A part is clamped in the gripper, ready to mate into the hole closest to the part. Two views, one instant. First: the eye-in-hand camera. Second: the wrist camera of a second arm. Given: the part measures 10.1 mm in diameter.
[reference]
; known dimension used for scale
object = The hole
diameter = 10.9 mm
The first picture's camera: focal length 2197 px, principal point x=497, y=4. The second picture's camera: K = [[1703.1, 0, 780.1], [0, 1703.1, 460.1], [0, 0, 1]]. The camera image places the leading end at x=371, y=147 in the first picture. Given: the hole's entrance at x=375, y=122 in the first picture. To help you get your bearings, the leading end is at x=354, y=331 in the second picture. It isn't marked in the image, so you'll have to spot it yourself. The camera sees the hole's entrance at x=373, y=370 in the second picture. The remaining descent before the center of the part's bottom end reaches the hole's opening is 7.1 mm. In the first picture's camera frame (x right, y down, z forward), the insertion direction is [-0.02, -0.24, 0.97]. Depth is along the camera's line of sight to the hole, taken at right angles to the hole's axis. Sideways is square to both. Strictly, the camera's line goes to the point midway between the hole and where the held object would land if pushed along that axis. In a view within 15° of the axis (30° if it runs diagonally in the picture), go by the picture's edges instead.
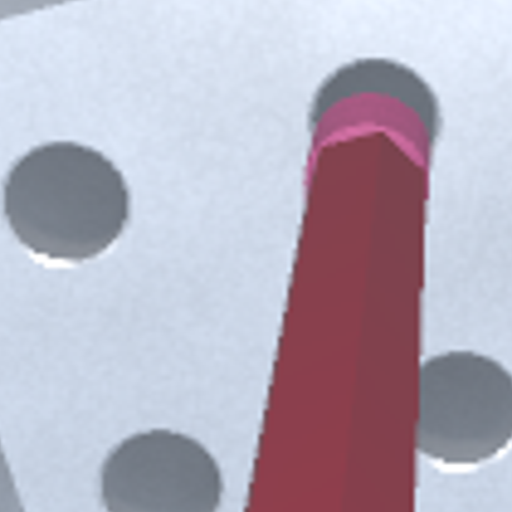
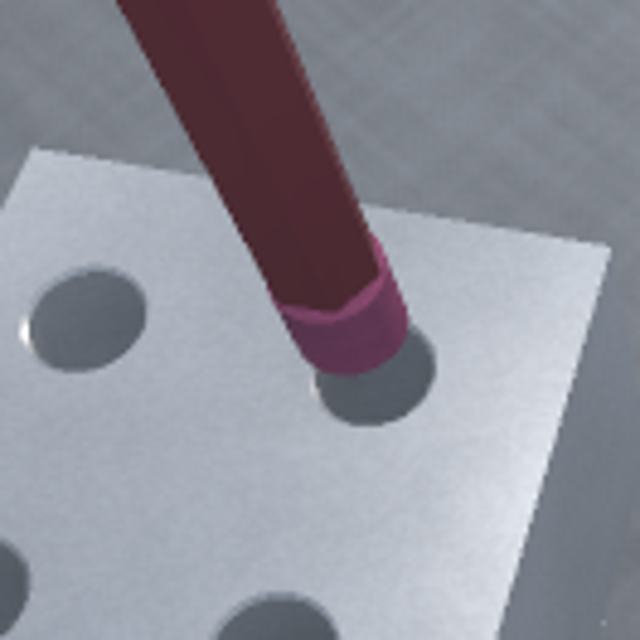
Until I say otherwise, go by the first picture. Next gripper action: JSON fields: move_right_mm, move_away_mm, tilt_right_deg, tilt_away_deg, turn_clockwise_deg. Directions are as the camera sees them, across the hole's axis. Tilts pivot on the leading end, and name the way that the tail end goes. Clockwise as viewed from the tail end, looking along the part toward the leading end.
{"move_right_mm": 0.1, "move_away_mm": 0.0, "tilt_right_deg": 0, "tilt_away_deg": 0, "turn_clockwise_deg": 0}
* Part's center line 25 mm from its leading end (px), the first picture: x=358, y=250
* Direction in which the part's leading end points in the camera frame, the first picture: [-0.02, -0.24, 0.97]
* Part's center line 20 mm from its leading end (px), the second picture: x=294, y=202
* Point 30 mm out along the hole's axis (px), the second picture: x=285, y=180
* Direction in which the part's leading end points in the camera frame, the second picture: [0.01, 0.44, 0.90]
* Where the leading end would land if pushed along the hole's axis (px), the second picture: x=372, y=370
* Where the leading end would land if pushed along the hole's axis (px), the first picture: x=373, y=122
